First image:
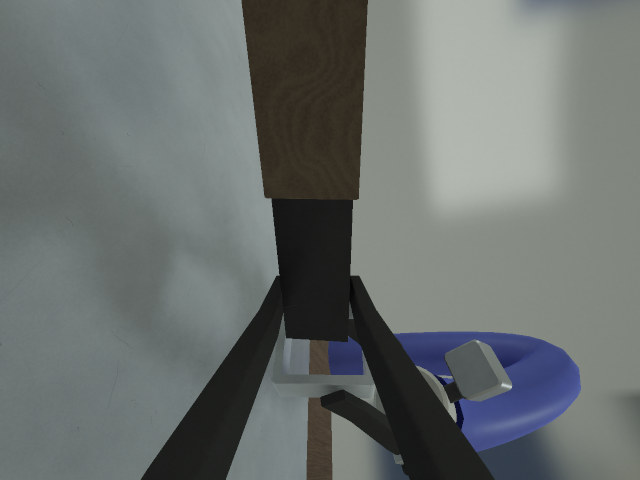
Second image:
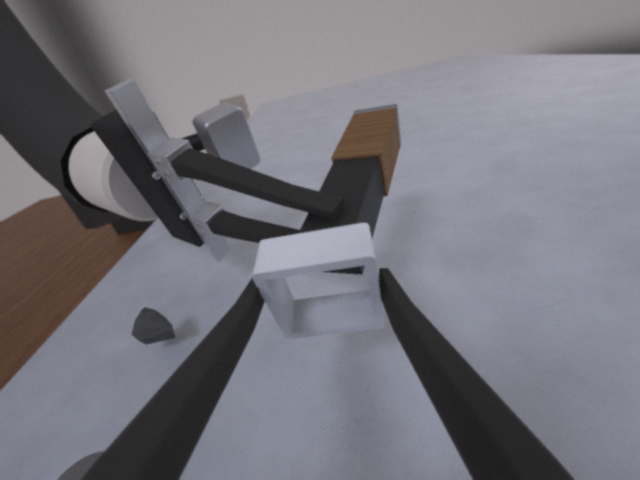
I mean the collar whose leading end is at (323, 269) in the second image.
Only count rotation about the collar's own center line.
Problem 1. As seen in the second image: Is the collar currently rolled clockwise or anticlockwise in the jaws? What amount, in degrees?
12 degrees anticlockwise
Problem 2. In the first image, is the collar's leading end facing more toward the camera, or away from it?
Toward
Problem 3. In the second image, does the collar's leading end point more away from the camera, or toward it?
Away
